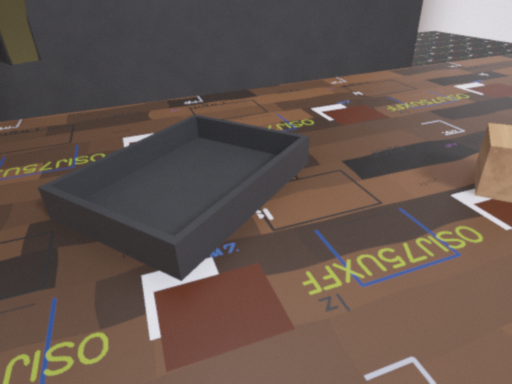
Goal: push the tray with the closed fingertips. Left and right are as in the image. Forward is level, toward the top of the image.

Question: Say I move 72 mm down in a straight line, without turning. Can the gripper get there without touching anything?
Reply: No.
